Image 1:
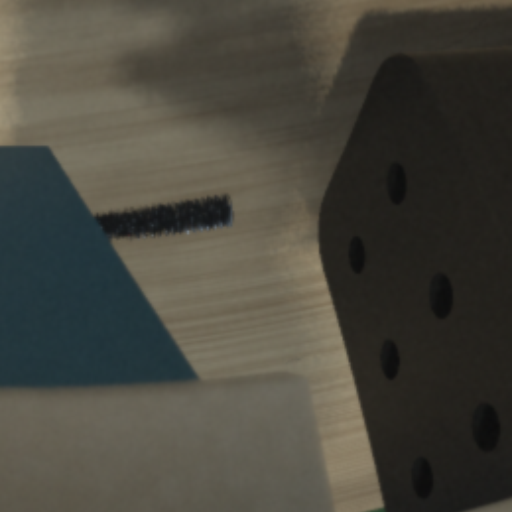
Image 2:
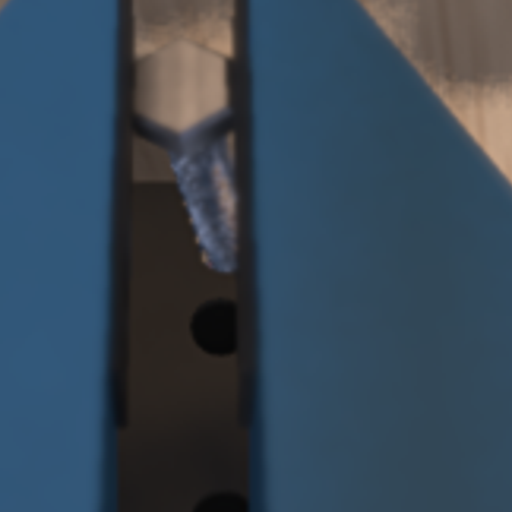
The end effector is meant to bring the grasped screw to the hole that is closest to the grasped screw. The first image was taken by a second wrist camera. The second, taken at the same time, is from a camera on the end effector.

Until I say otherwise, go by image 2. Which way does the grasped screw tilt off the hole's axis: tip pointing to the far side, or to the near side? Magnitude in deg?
Far side, 0.8°

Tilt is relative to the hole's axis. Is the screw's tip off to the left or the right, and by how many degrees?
The right, 7.7°

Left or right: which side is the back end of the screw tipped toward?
Left

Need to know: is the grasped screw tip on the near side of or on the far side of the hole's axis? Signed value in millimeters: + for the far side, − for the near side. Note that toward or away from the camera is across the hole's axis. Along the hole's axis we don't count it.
-1.8

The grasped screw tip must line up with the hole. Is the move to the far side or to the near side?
Far side
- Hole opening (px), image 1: (396, 183)
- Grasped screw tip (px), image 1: (229, 210)
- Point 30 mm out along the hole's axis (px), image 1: (152, 202)
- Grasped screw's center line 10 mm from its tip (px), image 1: (139, 222)
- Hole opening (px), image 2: (220, 326)
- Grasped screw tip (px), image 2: (228, 248)
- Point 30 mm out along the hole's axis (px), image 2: (228, 176)
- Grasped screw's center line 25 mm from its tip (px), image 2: (181, 90)
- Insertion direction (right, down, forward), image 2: [0.00, 0.55, 0.84]
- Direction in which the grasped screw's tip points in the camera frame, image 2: [0.14, 0.54, 0.83]
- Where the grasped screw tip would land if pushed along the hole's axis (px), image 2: (222, 347)
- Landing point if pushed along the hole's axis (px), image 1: (401, 194)
